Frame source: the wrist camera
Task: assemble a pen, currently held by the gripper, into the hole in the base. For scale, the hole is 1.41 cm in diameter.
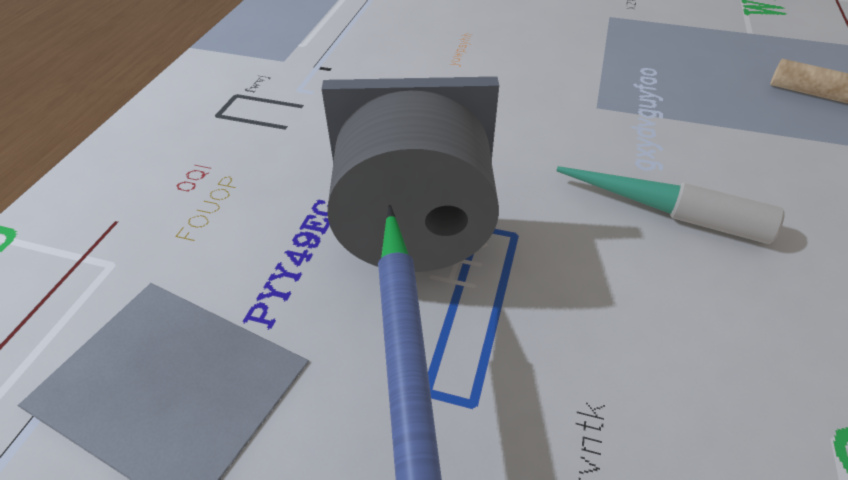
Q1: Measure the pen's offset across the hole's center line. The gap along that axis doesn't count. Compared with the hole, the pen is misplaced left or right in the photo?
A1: Left
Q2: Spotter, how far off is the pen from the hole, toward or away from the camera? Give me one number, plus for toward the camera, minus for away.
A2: +9.0 mm
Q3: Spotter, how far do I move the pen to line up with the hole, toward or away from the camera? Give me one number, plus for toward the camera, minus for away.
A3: -9.0 mm
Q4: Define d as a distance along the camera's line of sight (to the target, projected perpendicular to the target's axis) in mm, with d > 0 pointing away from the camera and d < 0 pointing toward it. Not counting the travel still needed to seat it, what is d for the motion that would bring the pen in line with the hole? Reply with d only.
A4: 9.0
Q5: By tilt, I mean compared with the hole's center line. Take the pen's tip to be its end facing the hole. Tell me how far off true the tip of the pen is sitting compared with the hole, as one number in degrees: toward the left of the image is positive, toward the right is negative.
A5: 5.2°
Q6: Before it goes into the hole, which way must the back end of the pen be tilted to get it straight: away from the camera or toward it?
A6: The back end must be tilted 4.2° toward the camera.
